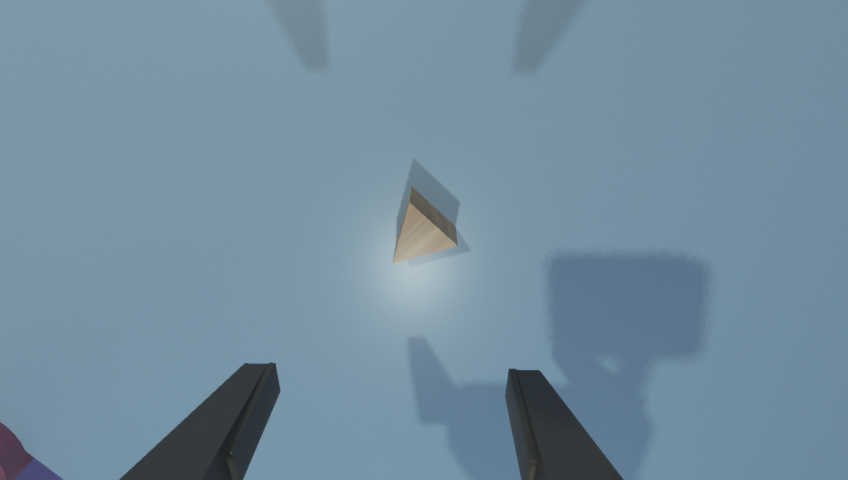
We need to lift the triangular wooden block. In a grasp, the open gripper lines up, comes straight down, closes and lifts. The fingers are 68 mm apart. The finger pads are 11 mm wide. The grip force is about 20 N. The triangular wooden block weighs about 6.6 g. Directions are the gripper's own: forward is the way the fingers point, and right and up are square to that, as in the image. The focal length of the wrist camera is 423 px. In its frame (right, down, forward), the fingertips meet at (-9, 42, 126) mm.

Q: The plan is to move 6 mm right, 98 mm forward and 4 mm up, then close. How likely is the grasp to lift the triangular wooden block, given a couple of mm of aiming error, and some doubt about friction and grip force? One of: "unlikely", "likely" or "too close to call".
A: too close to call

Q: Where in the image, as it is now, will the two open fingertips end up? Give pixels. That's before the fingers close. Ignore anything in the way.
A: (352, 228) and (488, 230)
